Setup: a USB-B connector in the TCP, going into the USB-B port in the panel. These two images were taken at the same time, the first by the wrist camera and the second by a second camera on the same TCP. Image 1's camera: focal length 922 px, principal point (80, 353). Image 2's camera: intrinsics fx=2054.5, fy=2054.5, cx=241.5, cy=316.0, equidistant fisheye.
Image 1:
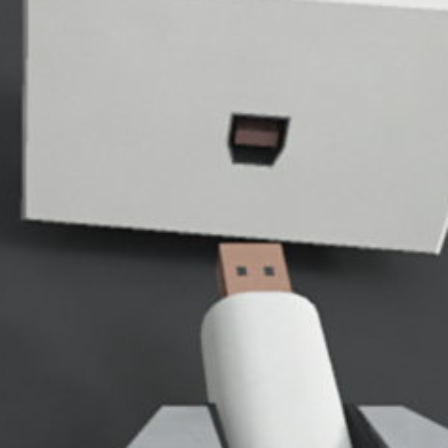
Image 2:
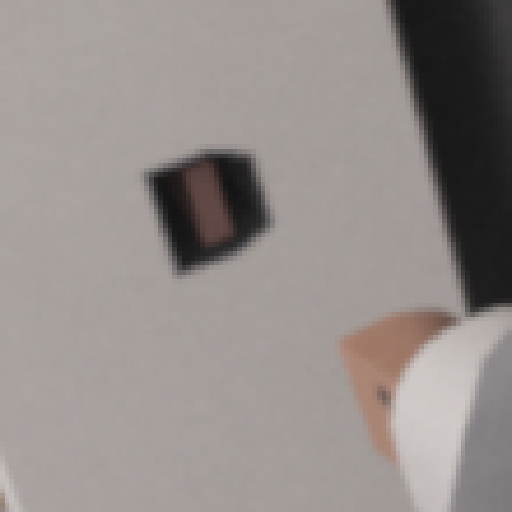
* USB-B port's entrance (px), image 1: (256, 140)
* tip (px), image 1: (246, 264)
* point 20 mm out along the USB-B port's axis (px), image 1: (266, 200)
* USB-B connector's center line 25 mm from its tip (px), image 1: (272, 405)
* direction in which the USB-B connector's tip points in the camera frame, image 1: [0.00, -0.72, 0.69]
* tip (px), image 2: (403, 370)
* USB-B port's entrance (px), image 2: (211, 206)
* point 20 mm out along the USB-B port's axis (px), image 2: (281, 308)
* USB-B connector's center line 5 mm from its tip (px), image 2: (438, 392)
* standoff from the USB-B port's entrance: 29.2 mm
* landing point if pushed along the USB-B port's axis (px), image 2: (281, 213)
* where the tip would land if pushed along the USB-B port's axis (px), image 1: (235, 168)

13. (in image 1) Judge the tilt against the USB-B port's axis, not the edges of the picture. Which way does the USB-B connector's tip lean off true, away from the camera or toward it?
Toward

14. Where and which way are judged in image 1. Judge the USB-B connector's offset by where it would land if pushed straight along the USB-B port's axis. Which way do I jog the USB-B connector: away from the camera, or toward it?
toward

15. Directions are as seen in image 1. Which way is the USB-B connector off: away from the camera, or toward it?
away

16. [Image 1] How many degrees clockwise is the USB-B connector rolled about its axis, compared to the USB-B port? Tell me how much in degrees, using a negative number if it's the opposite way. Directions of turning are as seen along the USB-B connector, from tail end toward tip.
-2

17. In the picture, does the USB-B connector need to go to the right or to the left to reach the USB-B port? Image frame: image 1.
It needs to go to the right.

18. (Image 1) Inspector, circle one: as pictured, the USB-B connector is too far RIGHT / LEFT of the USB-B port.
Left

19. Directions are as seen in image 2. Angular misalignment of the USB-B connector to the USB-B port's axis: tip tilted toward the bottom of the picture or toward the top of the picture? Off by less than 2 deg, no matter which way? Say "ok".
down
